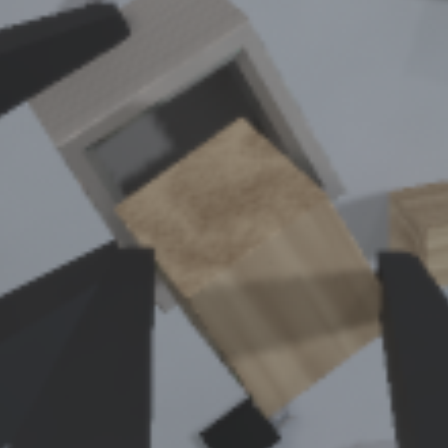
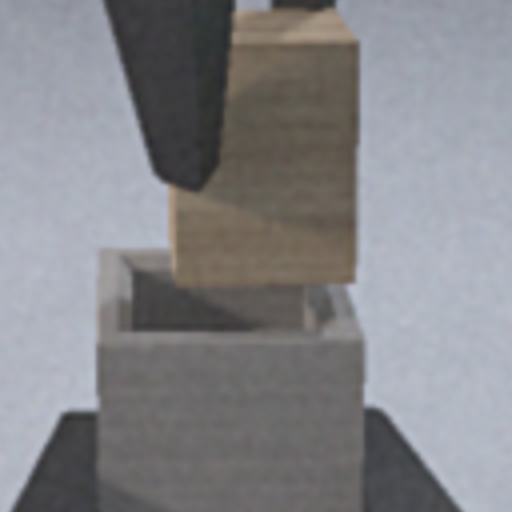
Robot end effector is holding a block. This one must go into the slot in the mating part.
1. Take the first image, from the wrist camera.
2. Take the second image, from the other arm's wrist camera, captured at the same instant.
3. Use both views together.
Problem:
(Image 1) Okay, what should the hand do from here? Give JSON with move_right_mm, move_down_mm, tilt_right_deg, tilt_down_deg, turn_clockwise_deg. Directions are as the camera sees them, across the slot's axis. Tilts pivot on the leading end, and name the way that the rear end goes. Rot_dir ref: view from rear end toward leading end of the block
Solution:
{"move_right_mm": 0.5, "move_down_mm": -4.3, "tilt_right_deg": -3, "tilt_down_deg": 1, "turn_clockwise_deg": 1}
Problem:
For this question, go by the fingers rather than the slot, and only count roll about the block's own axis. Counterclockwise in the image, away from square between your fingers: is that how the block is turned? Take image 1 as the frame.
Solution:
Yes
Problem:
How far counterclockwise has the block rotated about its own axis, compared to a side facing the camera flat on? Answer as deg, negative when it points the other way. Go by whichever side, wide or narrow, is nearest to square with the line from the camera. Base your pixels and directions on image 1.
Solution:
-9
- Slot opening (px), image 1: (206, 170)
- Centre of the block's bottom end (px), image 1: (214, 219)
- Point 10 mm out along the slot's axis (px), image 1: (233, 203)
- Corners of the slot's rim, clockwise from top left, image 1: (98, 153), (238, 62), (310, 187), (176, 276)
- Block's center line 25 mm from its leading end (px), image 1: (296, 308)
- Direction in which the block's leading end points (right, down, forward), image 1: [-0.32, -0.25, 0.91]
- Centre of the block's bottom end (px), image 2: (257, 258)
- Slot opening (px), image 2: (222, 289)
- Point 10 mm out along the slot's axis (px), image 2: (223, 202)
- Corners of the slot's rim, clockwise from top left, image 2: (130, 258), (304, 256), (324, 324), (133, 326)
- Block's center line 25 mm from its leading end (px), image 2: (258, 27)
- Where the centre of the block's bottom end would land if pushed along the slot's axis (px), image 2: (257, 298)
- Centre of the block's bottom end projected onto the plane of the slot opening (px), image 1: (202, 204)
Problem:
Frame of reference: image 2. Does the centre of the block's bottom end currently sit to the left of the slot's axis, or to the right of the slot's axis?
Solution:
Right
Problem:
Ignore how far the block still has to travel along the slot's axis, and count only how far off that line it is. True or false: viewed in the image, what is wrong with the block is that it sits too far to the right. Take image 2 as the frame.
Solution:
True
